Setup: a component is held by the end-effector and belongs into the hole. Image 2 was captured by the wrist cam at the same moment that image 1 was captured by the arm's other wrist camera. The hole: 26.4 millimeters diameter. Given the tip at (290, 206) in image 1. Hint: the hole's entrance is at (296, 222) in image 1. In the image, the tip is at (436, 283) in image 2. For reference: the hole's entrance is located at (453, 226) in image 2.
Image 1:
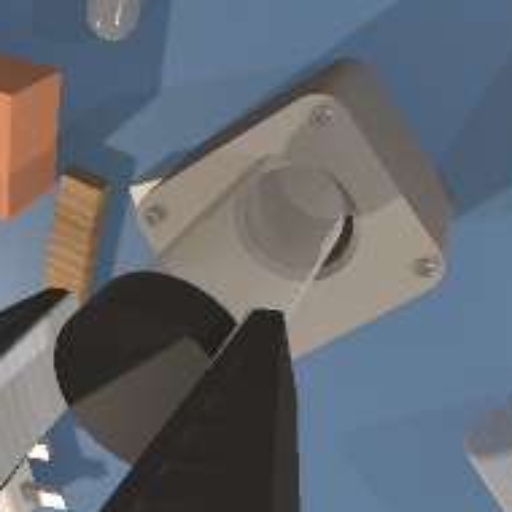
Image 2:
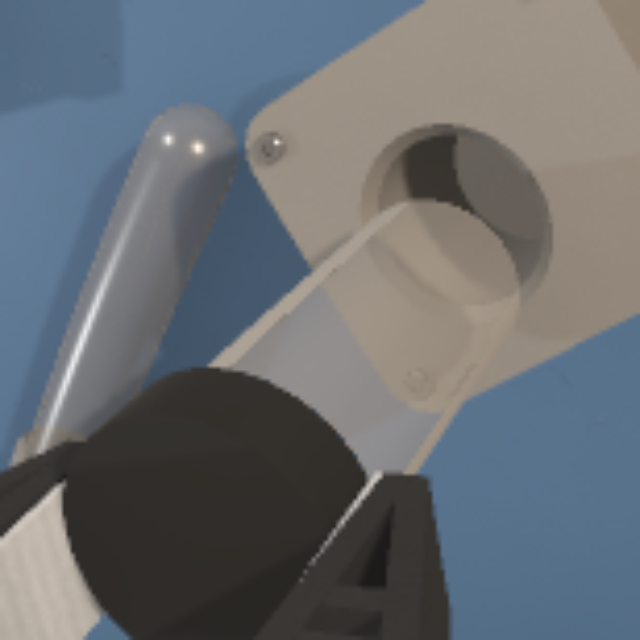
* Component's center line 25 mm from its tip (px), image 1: (252, 253)
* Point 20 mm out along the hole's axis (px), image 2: (399, 272)
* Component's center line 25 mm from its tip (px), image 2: (375, 352)
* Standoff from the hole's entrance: 6 mm
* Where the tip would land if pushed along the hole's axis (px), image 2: (452, 268)
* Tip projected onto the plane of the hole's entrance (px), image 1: (297, 196)
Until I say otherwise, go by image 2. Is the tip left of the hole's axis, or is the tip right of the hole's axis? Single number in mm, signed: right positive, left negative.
-1
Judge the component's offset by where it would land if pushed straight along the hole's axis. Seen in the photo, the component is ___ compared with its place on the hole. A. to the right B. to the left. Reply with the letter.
B
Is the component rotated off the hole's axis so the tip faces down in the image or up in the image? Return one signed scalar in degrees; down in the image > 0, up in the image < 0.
-0.1
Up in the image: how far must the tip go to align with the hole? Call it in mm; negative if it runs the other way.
7
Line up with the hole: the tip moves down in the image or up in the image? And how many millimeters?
7 mm up
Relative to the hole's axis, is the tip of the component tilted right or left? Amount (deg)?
4.0° left
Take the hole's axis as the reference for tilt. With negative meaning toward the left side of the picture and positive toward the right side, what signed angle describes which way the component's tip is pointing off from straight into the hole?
-4.0°
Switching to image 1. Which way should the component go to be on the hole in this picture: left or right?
left
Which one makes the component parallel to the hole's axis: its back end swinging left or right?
Right
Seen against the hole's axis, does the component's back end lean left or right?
Left
